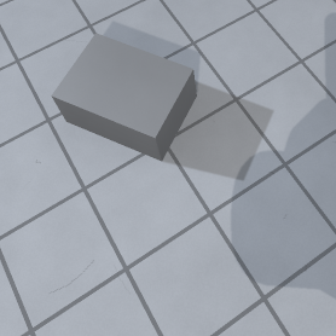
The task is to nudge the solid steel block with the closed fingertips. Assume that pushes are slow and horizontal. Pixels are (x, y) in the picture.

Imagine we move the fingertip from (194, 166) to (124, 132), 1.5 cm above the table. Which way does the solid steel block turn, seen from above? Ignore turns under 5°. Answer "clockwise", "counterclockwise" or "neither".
clockwise
